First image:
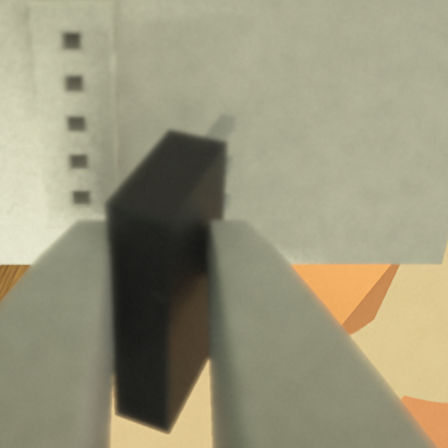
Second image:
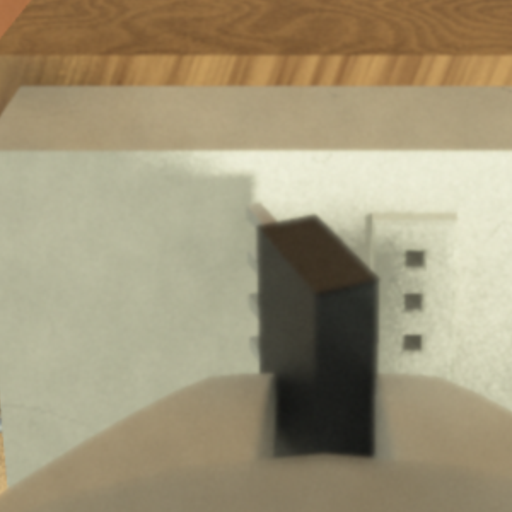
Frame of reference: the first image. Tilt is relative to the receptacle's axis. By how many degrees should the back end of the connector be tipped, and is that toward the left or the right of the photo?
24°, toward the right.

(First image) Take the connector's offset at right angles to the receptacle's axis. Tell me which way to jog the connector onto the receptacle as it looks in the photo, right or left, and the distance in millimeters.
Left, 17 millimeters

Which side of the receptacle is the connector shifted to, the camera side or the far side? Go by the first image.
The far side, 7 mm.

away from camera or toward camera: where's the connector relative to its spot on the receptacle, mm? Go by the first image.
away from camera, 7 mm

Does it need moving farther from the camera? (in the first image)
No.
